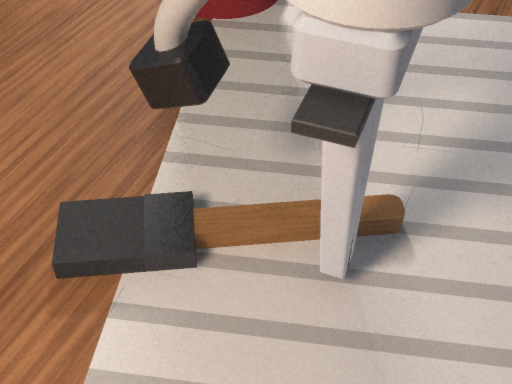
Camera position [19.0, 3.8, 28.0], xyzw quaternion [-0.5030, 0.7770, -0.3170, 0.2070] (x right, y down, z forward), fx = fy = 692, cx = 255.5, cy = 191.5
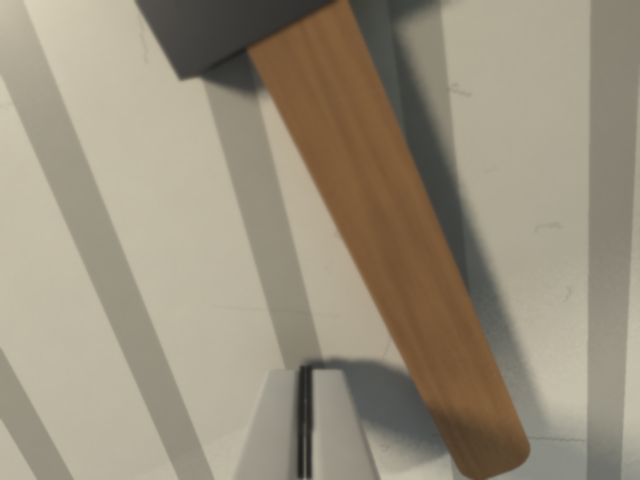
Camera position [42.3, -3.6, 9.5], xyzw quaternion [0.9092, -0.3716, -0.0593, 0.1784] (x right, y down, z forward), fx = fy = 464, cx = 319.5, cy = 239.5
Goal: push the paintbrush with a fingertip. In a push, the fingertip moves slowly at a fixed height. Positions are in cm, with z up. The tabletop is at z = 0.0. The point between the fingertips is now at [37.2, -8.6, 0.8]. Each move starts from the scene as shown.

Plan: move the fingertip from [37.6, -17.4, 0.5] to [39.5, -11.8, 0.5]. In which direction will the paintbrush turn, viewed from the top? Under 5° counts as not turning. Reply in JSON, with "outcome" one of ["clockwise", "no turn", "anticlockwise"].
{"outcome": "no turn"}

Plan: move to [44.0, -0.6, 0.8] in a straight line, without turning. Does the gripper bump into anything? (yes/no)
yes

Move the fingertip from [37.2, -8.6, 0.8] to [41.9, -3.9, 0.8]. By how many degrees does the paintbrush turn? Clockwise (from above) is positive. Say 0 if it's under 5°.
-12

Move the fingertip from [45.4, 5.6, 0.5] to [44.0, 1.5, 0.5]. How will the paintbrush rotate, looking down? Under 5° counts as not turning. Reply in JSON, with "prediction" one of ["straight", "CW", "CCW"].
{"prediction": "straight"}

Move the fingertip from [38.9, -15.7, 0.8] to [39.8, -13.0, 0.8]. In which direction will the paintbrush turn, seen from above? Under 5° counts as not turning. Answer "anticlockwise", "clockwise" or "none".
none

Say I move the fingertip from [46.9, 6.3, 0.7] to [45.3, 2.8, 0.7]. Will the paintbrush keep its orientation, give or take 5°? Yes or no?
Yes

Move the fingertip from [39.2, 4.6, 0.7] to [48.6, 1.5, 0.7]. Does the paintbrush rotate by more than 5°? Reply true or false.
true

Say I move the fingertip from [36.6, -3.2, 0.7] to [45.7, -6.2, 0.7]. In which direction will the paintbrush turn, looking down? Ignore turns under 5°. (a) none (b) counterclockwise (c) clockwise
b

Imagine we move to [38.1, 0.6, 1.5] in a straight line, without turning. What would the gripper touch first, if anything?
Nothing

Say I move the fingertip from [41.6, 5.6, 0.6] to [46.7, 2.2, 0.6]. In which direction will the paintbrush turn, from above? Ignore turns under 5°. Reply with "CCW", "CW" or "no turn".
CW

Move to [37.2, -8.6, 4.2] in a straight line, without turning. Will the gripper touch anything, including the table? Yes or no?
No

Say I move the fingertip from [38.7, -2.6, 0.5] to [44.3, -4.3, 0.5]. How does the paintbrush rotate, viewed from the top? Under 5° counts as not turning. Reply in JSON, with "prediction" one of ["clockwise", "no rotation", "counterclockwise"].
{"prediction": "counterclockwise"}

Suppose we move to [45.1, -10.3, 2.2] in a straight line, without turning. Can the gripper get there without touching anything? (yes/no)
no

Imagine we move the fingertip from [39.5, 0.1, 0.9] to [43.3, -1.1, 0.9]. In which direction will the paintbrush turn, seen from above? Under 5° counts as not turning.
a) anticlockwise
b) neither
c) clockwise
c

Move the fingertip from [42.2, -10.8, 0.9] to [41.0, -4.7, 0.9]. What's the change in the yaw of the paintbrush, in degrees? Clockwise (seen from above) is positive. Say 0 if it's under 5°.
22

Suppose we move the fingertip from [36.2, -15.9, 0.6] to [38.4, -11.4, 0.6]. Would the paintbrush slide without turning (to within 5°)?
Yes.
